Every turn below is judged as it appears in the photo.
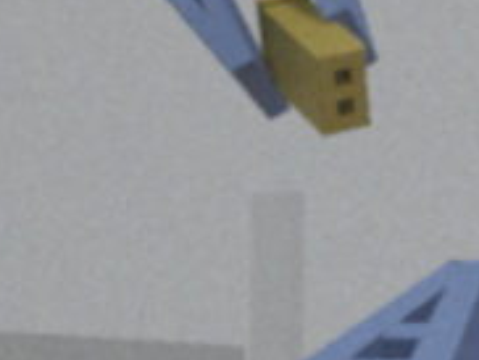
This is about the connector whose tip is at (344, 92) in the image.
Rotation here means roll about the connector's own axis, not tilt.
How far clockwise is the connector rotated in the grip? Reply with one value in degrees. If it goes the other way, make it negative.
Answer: +23.8

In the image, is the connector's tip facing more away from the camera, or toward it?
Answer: Toward
